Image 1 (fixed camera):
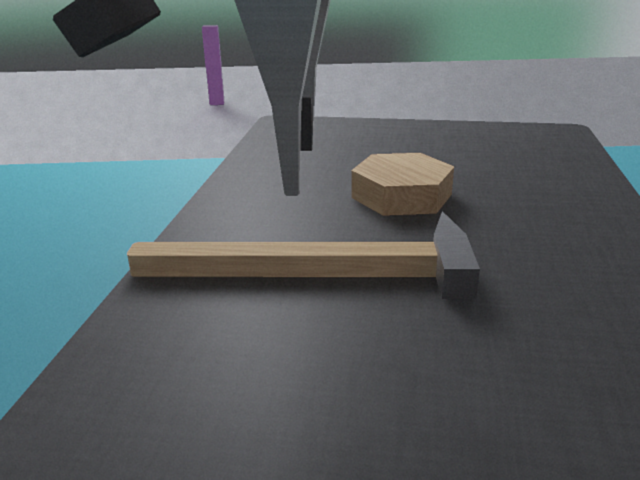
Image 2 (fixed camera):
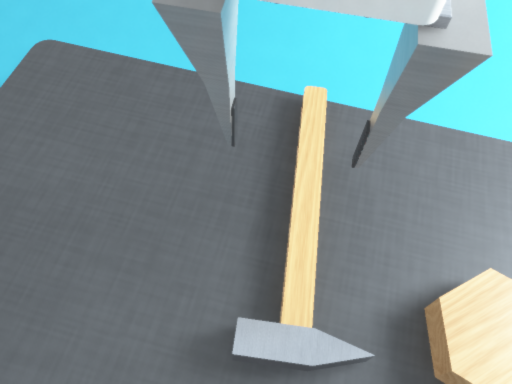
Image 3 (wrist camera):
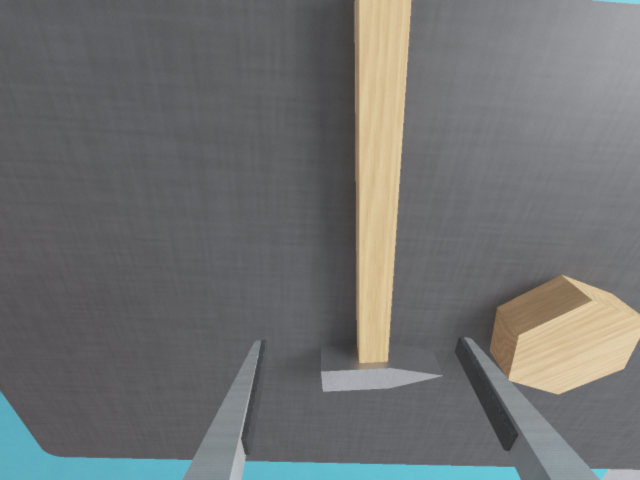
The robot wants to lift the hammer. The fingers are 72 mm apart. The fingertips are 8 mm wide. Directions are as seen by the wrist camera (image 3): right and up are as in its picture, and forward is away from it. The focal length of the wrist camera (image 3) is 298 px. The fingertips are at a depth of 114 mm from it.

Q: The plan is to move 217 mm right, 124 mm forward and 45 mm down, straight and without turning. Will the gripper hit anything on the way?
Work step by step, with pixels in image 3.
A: Path of the gripper's tip: [362, 345] to [612, 347]
Height above the table: 80 mm to -5 mm
After 163 mm, a finger hits the hexagonal wooden block at [618, 342].
Answer: Yes

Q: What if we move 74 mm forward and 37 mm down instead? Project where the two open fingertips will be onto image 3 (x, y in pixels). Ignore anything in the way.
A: [288, 362] and [402, 361]

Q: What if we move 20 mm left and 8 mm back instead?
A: [207, 354] and [410, 351]
